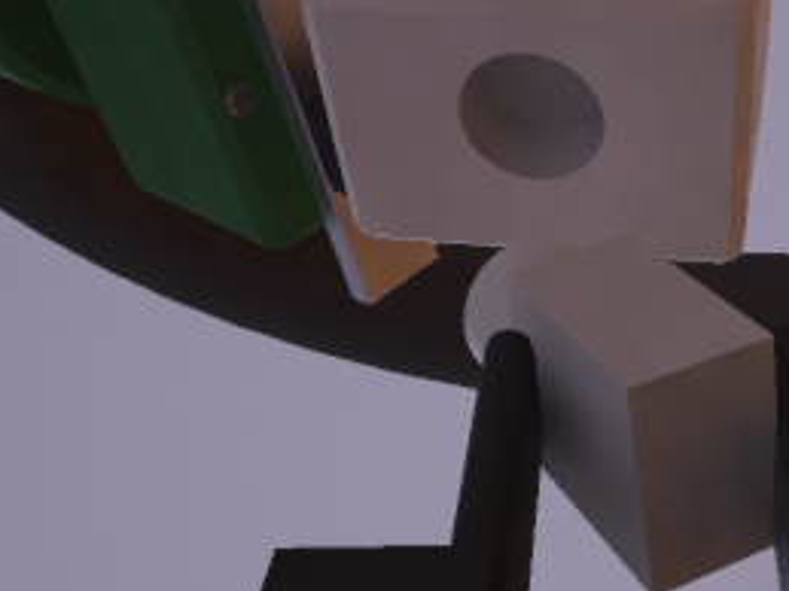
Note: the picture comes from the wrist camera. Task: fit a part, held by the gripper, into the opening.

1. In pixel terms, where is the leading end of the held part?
[534, 307]

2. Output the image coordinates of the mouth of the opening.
[531, 119]

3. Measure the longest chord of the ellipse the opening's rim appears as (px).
151 px

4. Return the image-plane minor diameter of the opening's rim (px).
121 px

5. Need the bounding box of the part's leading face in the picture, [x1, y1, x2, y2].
[464, 236, 601, 374]

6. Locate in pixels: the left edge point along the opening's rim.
[459, 94]

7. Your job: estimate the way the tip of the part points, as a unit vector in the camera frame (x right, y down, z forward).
[-0.46, -0.45, 0.76]

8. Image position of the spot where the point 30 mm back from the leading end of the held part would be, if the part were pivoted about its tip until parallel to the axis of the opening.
[466, 548]

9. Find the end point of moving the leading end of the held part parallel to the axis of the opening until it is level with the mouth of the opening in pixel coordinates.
[580, 146]

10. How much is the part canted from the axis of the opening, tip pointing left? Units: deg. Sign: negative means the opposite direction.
28

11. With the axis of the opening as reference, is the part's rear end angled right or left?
Right

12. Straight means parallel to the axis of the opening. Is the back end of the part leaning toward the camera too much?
Yes

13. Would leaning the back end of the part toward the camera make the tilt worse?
Yes

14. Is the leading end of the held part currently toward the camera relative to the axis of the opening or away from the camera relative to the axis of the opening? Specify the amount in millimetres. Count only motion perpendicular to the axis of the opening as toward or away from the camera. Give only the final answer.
Away, 1.4 mm

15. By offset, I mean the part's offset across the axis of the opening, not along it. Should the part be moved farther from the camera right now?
No

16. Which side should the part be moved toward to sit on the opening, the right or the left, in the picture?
left

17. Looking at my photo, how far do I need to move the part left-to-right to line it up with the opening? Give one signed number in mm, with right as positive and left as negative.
-6.2 mm
